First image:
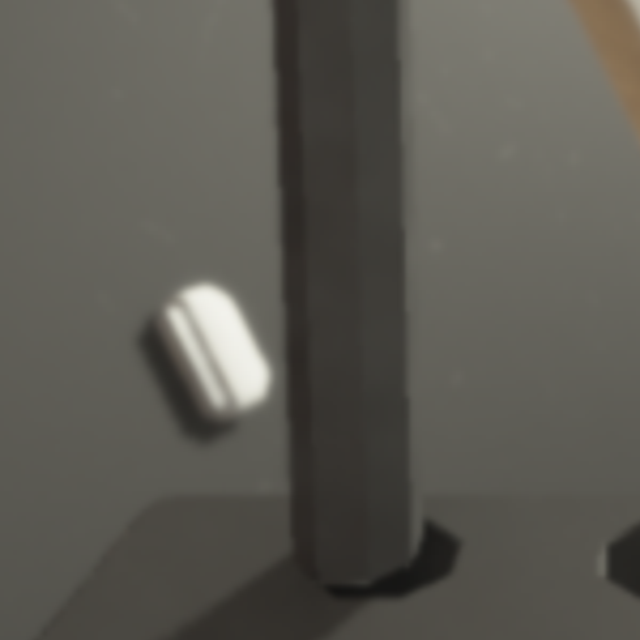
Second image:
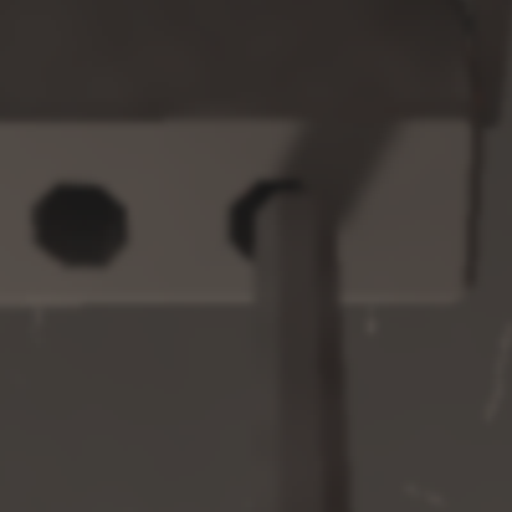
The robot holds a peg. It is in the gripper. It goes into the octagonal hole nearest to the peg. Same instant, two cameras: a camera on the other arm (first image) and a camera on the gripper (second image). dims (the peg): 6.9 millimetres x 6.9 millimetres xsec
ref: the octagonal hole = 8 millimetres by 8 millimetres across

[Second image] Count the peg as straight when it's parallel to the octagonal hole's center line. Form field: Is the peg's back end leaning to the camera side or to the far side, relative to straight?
The back end leans 3° to the camera side.

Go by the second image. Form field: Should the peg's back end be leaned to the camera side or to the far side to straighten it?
The back end should be leaned 3° to the far side.

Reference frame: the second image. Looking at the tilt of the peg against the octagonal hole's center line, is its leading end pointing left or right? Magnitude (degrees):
0°

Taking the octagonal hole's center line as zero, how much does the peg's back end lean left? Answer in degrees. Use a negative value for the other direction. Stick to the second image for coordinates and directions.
0
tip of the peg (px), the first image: [358, 550]
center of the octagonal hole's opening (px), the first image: [386, 557]
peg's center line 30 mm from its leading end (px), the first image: [343, 45]
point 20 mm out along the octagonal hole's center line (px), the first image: [380, 220]
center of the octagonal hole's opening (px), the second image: [276, 224]
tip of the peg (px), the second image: [296, 228]
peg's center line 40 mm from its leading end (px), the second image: [300, 470]
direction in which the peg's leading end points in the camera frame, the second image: [-0.01, -0.61, 0.79]
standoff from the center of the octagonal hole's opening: 0.3 mm
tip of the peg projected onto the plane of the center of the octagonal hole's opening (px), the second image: [296, 226]
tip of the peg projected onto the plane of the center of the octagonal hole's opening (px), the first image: [358, 554]

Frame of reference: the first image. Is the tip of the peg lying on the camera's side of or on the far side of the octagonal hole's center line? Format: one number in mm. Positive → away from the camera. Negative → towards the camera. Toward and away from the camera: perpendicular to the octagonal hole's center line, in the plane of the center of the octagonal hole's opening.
+0.6
